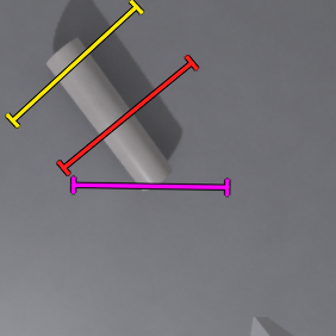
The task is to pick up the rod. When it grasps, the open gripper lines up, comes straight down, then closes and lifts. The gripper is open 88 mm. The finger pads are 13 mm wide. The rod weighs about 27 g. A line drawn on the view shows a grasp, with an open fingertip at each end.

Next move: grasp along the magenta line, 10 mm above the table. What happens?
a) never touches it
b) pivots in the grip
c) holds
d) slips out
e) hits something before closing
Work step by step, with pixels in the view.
Open fingertips: [73, 185] and [227, 187]
Way in: clear.
The fingers overlap it by 11 mm from their tips.
They meet a corner or a slope.
That's too steep for friction to hold.
Answer: d
